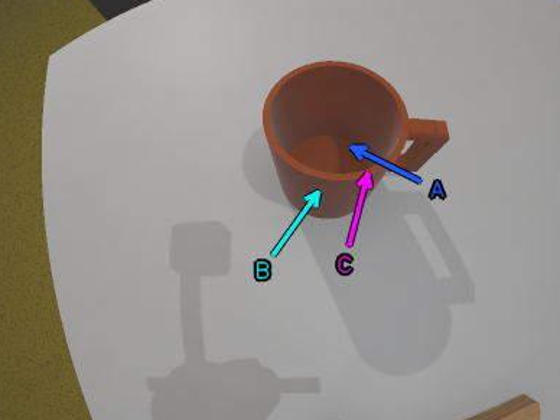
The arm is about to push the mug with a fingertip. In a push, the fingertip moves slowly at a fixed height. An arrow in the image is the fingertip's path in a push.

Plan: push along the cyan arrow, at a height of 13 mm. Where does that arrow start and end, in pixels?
From (273, 254) to (317, 192)

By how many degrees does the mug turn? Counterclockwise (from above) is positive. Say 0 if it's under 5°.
0
